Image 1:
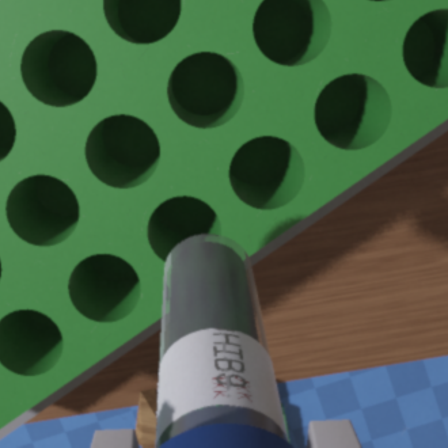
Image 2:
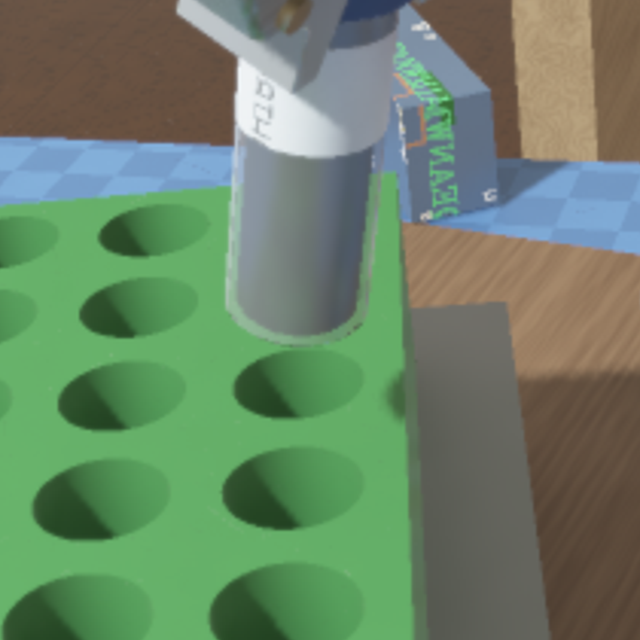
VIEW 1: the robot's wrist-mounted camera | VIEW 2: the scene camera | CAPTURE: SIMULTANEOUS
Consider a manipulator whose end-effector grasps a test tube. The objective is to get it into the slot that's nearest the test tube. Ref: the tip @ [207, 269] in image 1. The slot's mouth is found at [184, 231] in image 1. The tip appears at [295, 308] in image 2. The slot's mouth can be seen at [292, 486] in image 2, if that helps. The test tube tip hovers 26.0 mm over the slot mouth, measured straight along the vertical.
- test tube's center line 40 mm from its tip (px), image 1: [219, 421]
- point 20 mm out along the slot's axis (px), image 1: [182, 260]
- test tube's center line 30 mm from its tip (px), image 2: [311, 120]
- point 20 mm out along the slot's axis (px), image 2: [276, 365]
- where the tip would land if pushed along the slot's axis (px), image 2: [315, 465]
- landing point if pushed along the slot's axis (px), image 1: [205, 230]
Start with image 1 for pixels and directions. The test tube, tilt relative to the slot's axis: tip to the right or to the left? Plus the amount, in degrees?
left, 1°
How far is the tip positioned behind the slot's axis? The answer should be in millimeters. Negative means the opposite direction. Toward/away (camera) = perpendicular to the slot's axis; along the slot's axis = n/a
-0.4
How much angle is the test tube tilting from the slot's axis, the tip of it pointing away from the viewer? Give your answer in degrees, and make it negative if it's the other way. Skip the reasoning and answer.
-12
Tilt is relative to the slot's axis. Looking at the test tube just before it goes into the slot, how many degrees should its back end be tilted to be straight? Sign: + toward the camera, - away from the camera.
+12°
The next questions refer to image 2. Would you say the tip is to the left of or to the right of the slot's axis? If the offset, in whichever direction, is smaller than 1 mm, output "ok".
right
